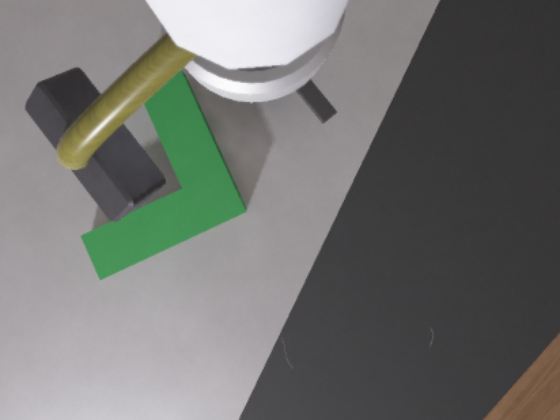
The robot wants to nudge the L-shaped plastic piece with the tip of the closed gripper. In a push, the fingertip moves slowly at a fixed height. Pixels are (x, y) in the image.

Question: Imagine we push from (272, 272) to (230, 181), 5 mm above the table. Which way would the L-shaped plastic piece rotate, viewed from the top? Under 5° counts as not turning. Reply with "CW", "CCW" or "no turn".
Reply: CCW
